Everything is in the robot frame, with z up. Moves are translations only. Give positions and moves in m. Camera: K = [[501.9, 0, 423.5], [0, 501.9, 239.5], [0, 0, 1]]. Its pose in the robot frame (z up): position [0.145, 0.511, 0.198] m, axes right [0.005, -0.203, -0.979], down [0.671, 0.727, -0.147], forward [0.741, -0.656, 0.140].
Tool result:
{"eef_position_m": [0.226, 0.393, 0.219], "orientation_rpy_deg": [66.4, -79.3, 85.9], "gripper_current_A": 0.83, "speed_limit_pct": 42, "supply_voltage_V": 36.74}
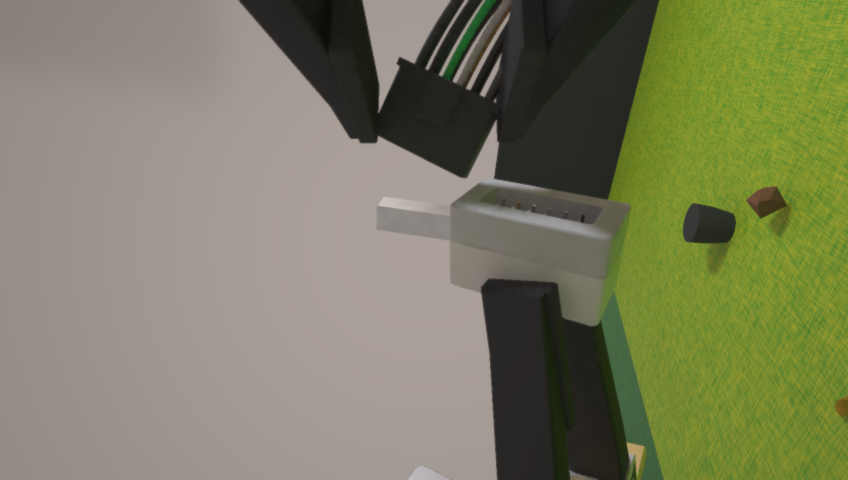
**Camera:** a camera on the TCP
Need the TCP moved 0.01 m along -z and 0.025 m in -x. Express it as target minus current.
[-0.025, 0.000, -0.010]
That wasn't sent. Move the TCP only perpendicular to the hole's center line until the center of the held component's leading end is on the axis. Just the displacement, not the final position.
[-0.006, 0.009, -0.033]
